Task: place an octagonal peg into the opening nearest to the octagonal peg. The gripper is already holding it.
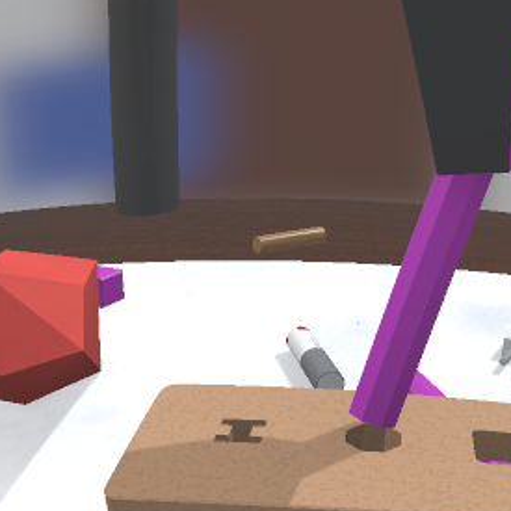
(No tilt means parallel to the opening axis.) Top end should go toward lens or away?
toward
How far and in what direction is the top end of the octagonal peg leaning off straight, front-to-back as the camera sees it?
10° away from the camera
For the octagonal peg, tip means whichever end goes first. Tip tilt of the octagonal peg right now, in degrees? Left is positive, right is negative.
+15°
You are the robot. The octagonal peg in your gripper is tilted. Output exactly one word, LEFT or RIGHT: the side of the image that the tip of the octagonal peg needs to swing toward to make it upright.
RIGHT
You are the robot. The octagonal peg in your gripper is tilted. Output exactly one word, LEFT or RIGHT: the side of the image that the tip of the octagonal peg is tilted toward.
LEFT
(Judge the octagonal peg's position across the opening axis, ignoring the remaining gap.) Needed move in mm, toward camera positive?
2.7 mm
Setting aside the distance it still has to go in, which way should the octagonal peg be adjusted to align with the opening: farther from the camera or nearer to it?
Nearer
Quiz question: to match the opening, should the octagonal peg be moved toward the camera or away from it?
Toward it
